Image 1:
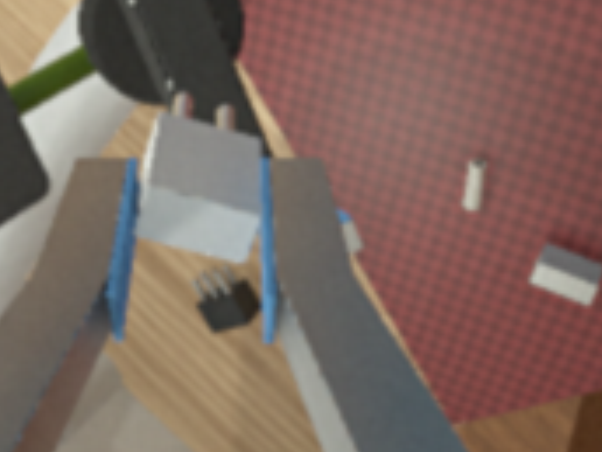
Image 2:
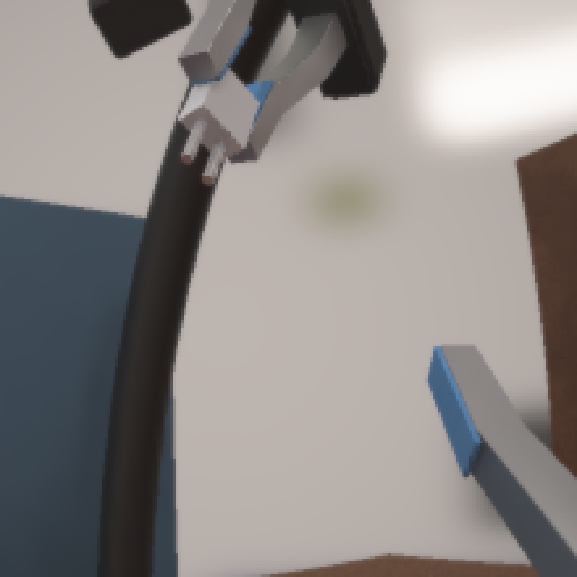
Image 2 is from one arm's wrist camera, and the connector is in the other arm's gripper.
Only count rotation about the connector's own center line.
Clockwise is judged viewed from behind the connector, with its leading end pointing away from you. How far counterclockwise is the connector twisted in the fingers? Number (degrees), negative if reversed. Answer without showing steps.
-18
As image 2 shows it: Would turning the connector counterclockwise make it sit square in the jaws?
no
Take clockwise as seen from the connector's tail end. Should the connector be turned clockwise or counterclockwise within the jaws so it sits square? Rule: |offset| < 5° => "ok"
counterclockwise
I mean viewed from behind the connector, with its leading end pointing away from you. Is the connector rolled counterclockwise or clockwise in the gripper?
clockwise
